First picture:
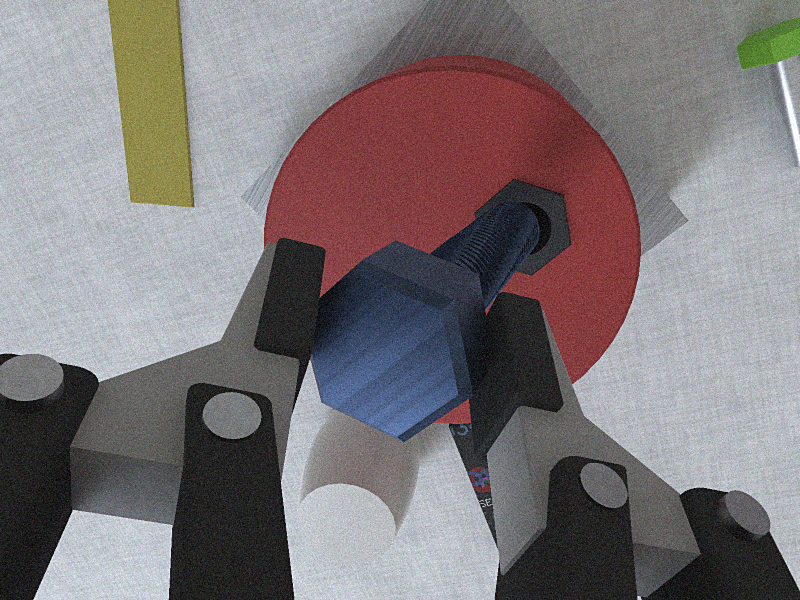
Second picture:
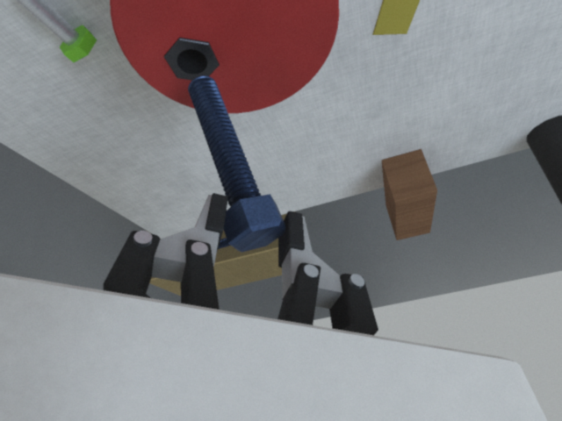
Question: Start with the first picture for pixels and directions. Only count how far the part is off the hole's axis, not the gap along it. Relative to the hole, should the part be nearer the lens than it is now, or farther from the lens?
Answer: Farther
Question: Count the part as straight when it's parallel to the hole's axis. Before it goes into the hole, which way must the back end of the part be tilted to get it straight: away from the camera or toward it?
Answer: The back end must be tilted 7° away from the camera.
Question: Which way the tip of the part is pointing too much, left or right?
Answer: It points too much to the right.
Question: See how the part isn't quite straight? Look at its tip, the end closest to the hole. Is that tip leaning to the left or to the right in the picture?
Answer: Right
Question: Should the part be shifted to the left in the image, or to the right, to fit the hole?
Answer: It should be shifted to the right.
